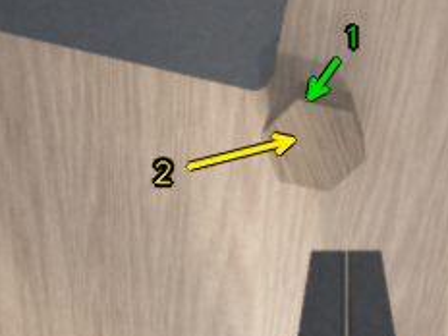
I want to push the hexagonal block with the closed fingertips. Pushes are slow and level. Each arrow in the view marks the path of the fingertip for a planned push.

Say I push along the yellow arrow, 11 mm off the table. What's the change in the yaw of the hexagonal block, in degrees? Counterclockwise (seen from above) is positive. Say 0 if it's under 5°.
0
